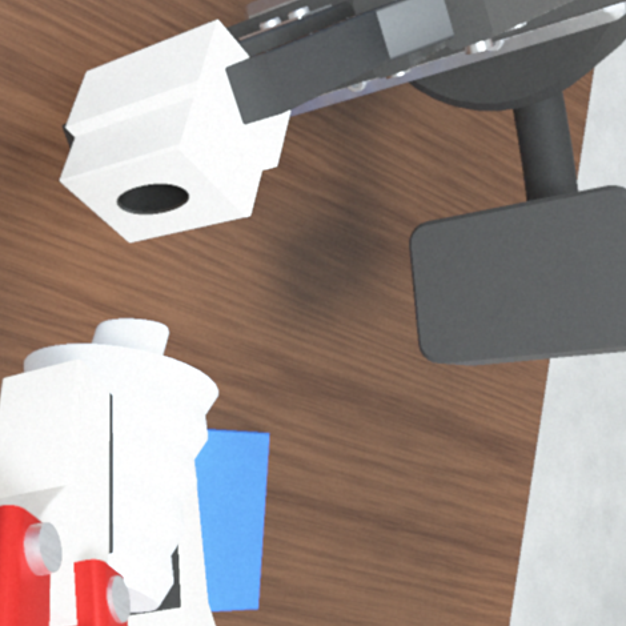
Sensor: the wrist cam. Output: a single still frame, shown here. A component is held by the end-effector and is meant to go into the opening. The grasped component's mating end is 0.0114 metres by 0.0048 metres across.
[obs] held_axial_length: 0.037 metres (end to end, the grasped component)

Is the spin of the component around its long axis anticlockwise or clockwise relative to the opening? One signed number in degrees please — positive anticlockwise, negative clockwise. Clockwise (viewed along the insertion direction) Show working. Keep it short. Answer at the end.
Across its tip, its midline runs from (100, 327) to (166, 327)
Matched to the opening, that would run from (105, 331) to (161, 322)
So it's rolled about 15° clockwise
=> -15

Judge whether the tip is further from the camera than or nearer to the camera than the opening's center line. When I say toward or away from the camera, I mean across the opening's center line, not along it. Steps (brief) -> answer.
Tip at (132, 327), opening at (152, 199)
Gap along the axis ≈ 23.4 mm
Pushed straight in, it lands at (173, 194)
Its miss has a component of 10.9 px nearer to the camera
Scale that way ≈ 3.61 px/mm
Offset = 10.9 / 3.61 = 3.0 mm
=> Nearer
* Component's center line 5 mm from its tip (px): (123, 358)
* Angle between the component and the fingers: 17°
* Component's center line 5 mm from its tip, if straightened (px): (123, 358)
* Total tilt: 1°
